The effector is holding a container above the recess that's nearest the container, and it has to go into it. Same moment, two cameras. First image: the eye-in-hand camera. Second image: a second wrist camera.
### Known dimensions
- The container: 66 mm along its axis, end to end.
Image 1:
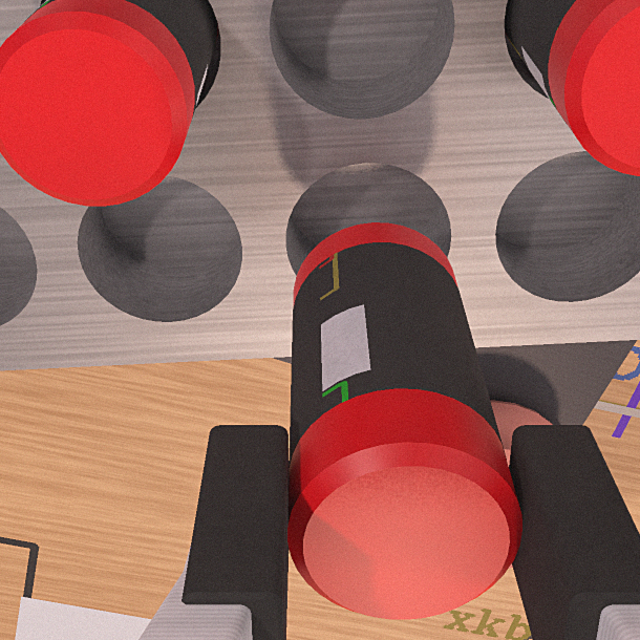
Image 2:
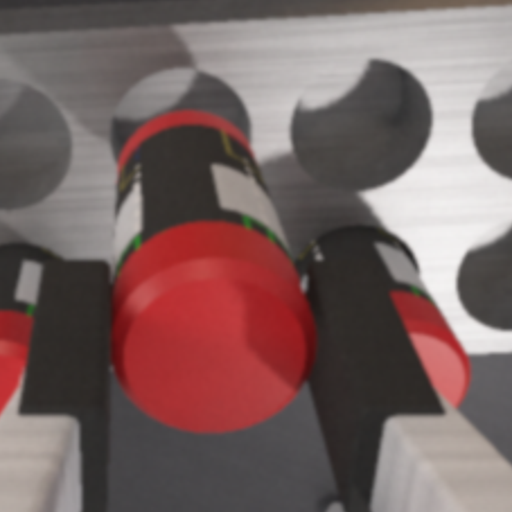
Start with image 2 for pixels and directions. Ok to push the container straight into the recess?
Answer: Yes. It's lined up and straight, so push it straight in.
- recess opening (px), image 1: (368, 240)
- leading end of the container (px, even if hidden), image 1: (374, 291)
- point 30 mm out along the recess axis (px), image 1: (377, 315)
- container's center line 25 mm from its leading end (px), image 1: (383, 366)
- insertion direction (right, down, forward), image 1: [0.00, -0.49, 0.87]
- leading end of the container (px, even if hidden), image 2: (186, 173)
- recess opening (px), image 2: (180, 137)
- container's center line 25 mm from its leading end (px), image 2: (194, 226)
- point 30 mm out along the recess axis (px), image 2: (189, 189)
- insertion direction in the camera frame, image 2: [0.00, -0.37, 0.93]
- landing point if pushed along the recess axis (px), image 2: (181, 137)
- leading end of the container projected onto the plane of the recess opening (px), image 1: (368, 240)
